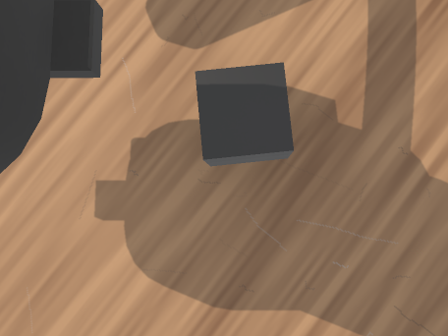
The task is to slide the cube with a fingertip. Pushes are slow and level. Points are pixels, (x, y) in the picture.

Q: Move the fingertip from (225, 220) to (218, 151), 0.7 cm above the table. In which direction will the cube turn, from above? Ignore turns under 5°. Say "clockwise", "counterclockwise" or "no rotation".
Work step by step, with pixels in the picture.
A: In the picture, it goes mostly up.
The center of mass is at (244, 117).
The push's line passes left of the center of mass.
Pushing up, left of the center of mass, turns it clockwise.
Answer: clockwise
